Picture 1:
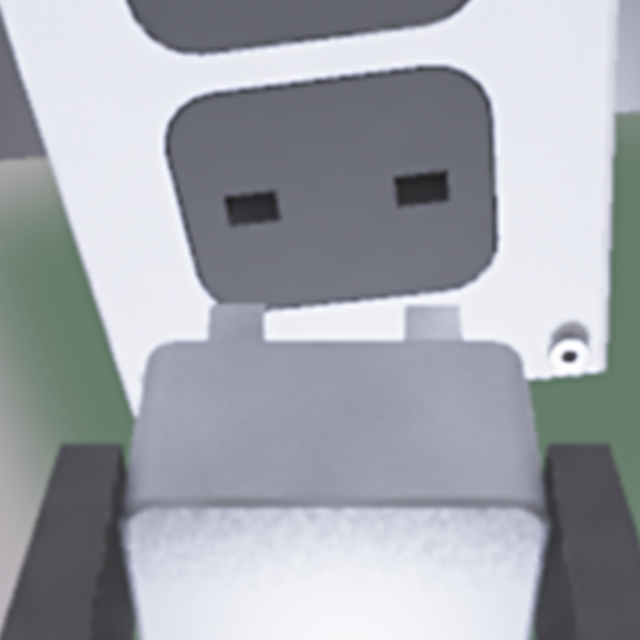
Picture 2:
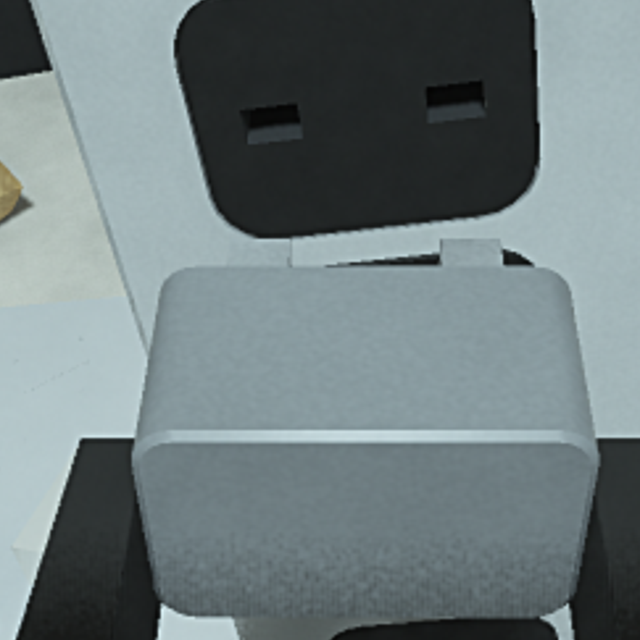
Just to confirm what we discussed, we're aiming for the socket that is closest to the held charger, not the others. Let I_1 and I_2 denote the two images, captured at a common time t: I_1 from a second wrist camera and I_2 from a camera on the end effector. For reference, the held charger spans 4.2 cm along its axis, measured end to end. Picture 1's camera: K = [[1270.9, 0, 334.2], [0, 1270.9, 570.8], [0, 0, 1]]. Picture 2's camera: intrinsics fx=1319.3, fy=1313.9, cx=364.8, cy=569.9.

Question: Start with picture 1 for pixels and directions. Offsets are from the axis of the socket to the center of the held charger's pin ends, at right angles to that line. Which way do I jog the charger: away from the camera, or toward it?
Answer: away
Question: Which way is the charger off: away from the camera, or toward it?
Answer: toward
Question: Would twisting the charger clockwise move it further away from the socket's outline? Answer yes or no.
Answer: Yes
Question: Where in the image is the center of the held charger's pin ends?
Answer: (334, 315)
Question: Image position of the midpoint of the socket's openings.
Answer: (336, 199)
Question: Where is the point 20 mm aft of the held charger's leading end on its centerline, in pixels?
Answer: (334, 434)
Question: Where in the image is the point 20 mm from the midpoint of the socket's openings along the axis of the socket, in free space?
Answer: (336, 292)
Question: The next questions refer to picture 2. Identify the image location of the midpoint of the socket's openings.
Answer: (363, 113)
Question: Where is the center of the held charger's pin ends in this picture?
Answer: (365, 251)
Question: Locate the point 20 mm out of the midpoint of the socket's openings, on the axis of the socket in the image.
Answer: (362, 207)
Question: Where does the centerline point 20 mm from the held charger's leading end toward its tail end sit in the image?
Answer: (365, 373)
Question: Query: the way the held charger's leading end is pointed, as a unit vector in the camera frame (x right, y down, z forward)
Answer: [0.00, -0.75, 0.66]
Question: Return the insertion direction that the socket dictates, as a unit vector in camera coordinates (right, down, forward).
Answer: [0.00, -0.75, 0.66]
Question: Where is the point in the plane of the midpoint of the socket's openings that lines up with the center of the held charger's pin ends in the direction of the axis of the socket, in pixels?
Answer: (365, 123)
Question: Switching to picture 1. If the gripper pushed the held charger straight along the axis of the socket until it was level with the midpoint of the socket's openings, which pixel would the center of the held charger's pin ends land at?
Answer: (334, 190)
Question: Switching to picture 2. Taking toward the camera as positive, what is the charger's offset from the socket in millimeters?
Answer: -1 mm
